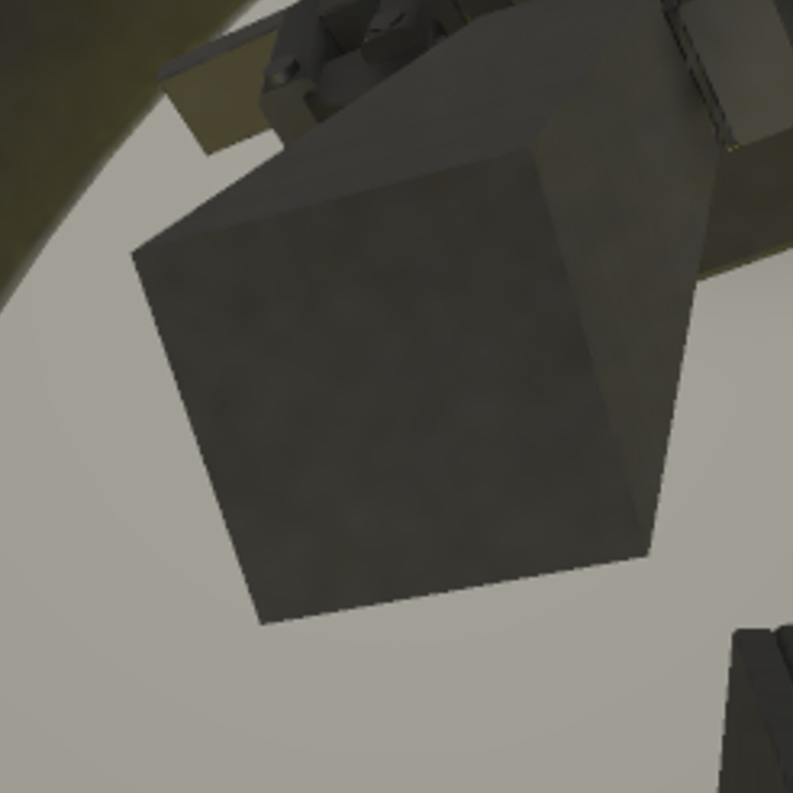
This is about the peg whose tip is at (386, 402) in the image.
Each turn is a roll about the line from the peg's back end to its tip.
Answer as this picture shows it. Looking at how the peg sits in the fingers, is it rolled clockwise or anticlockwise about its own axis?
Clockwise

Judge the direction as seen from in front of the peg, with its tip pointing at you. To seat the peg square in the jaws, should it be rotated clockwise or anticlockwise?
Anticlockwise

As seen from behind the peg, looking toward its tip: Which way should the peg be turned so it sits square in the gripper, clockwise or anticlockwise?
Clockwise

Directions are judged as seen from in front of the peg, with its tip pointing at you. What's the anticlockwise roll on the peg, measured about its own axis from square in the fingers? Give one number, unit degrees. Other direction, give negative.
-7
